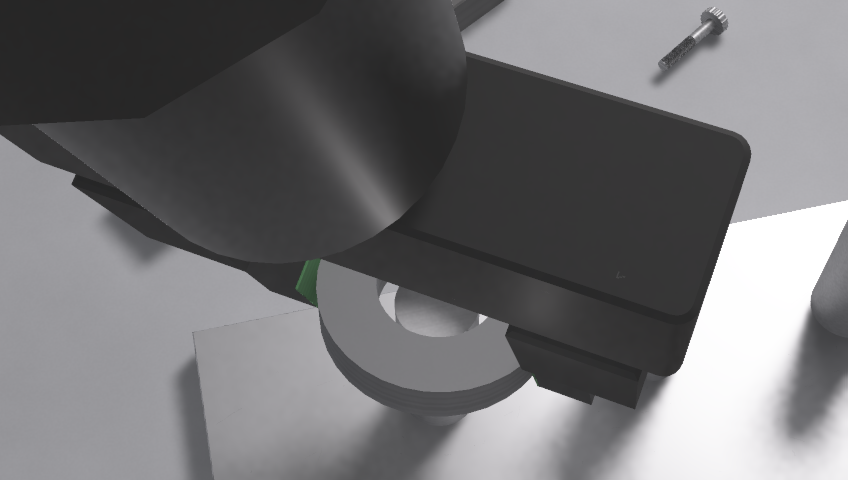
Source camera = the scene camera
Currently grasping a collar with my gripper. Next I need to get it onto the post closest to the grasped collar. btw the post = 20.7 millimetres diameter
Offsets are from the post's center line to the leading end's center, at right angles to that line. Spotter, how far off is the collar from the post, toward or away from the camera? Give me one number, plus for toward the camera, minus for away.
+4.6 mm

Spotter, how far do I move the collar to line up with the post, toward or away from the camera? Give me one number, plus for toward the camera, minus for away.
-4.6 mm

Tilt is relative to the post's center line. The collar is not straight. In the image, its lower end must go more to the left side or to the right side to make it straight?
right

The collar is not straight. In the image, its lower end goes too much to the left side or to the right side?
left

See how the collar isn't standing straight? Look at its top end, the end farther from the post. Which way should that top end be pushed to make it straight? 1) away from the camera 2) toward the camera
2

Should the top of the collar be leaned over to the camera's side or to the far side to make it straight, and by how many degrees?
To the camera's side, 3 degrees.

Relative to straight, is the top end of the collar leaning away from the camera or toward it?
It leans 3 degrees away from the camera.
